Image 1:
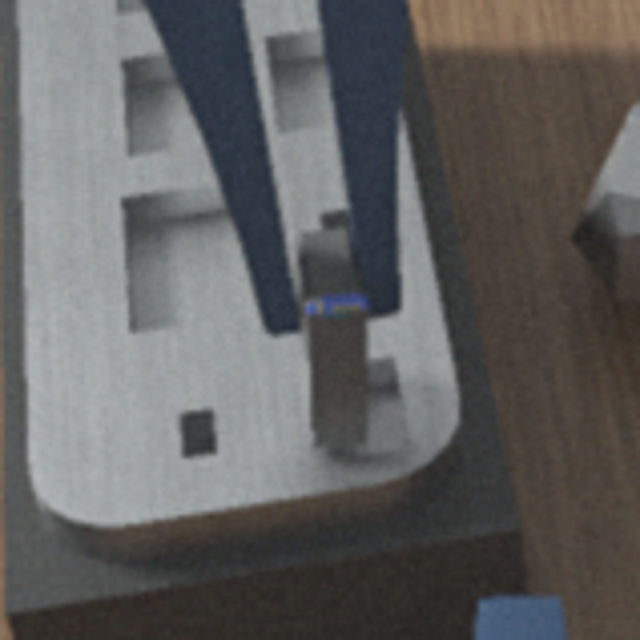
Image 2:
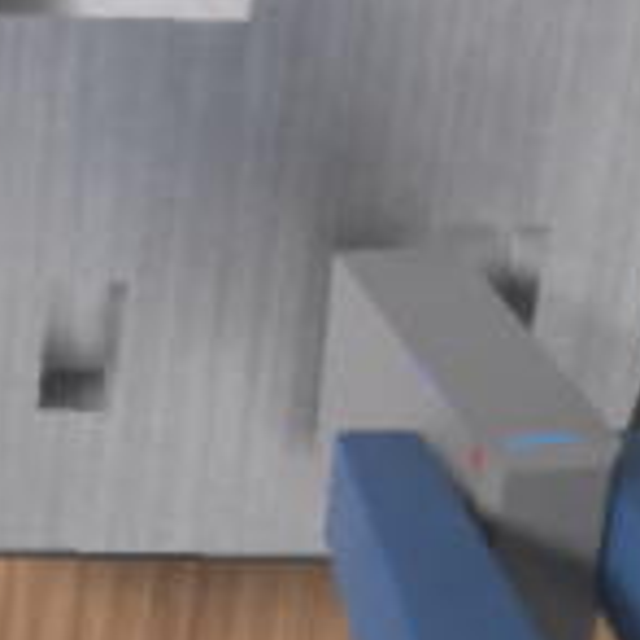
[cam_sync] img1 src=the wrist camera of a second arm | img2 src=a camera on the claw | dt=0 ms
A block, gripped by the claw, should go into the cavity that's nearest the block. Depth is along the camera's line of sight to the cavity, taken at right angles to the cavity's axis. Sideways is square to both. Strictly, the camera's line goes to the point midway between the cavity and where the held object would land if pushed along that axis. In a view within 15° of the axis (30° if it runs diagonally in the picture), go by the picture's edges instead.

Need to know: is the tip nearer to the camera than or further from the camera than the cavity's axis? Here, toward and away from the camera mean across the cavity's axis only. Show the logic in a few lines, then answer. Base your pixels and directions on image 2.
Image 2: tip at (377, 357), cavity at (450, 354)
Image 1: tip at (332, 409), cavity at (367, 406)
Let g be the gap along the axis, d the offset away from image 2's camera, and s the offset to the right in image 2
s ≈ -3.8 mm
In image 2 it looks -1.8 mm out along the axis: 0.51 g + 0.86 d + 0.02 s = -1.8
In image 1 it looks 0.3 mm out along the axis: 0.7 g - 0.6 d + 0.37 s = 0.3
Solving: g = 0.5 mm, d = -2.3 mm
So: nearer
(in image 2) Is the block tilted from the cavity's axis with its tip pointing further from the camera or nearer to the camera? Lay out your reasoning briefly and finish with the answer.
If it were straight, the block would be seen about 30° from end-on
It's seen about 34° from end-on
Its rear end leans 34 - 30 = 4° further from the camera, so its tip points nearer to the camera
So: nearer
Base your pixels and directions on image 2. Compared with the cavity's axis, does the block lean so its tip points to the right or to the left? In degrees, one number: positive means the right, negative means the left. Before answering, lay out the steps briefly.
Tip at (377, 357)
20 mm back along its center line: (507, 534)
If it were straight, that would be at (467, 534)
The difference has a component of 35.3 px to the right
At about 19.6 px/mm, that's 35.3 / 19.6 = 1.8 mm
Its rear end leans asin(1.8 / 20) = 5° that way, so its tip points to the left
So: -5
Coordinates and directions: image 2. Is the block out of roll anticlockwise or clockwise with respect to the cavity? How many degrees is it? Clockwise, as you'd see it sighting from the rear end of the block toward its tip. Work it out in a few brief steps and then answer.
Across its tip, its midline runs from (332, 360) to (422, 355)
Matched to the cavity, that would run from (332, 359) to (422, 356)
So it's rolled about 2° anticlockwise
So: anticlockwise, 2°
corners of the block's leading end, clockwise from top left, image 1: (304, 376), (346, 371), (360, 443), (317, 447)
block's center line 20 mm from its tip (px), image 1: (330, 293)
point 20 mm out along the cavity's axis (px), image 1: (349, 292)
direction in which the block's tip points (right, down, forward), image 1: [-0.02, 0.73, 0.68]
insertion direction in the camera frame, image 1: [0.09, 0.72, 0.69]
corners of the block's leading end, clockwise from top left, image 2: (342, 258), (434, 253), (411, 453), (323, 458)
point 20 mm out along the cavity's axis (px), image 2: (549, 530)
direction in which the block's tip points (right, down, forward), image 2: [-0.13, -0.38, 0.91]
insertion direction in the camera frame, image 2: [-0.02, -0.38, 0.92]
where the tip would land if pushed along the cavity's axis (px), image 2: (376, 354)
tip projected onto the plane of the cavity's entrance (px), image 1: (332, 411)
